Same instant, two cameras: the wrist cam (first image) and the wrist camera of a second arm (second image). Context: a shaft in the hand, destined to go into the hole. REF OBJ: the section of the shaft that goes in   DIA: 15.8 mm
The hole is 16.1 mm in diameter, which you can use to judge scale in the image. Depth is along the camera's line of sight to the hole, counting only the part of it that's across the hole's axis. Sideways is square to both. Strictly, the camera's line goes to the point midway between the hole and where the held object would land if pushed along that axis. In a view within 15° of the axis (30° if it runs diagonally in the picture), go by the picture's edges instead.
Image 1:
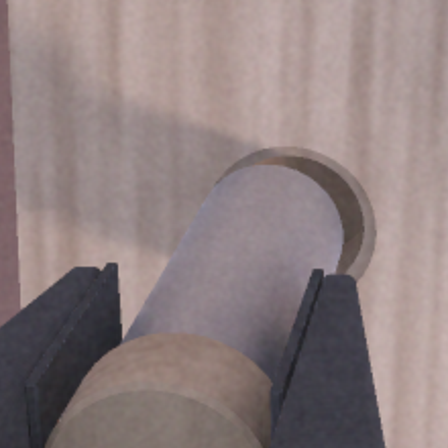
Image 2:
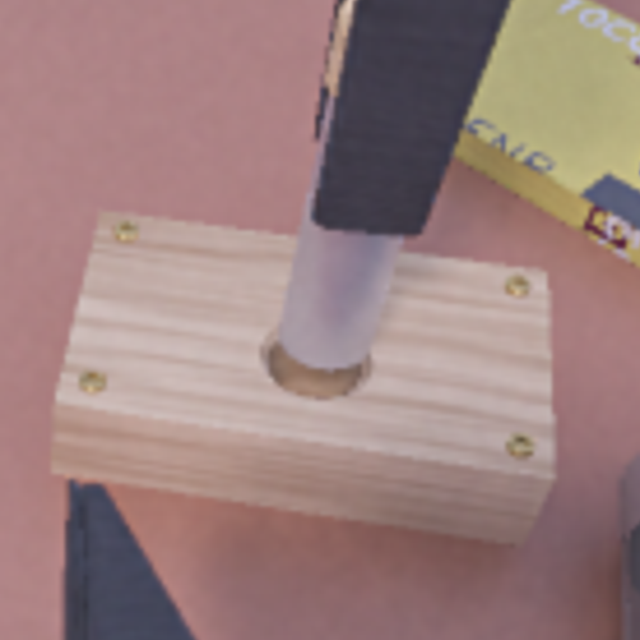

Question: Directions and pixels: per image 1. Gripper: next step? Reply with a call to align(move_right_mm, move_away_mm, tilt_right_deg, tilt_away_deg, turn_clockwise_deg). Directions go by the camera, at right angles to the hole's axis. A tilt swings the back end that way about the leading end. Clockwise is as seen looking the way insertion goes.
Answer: align(1.8, 0.0, 0, 0, 0)
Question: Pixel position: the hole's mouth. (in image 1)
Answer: (290, 229)
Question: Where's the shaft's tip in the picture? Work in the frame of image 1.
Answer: (272, 230)
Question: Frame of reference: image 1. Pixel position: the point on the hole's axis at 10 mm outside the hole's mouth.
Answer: (277, 259)
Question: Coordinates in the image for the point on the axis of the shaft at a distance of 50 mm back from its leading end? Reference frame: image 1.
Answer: (185, 426)
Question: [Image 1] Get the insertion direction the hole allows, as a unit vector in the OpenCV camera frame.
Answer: [0.00, -0.39, 0.92]
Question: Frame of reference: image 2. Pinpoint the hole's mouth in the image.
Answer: (316, 358)
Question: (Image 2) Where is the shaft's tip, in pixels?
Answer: (323, 340)
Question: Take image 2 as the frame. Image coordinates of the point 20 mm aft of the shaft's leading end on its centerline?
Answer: (346, 250)
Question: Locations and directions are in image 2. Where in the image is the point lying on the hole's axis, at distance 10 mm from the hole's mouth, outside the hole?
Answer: (326, 316)
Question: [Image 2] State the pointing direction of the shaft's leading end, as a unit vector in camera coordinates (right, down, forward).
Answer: [-0.01, 0.60, 0.80]
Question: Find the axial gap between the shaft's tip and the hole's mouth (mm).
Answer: 2.9 mm
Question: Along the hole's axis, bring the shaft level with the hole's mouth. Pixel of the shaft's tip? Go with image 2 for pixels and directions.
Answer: (320, 352)
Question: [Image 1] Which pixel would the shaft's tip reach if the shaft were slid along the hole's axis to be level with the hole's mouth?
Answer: (275, 222)
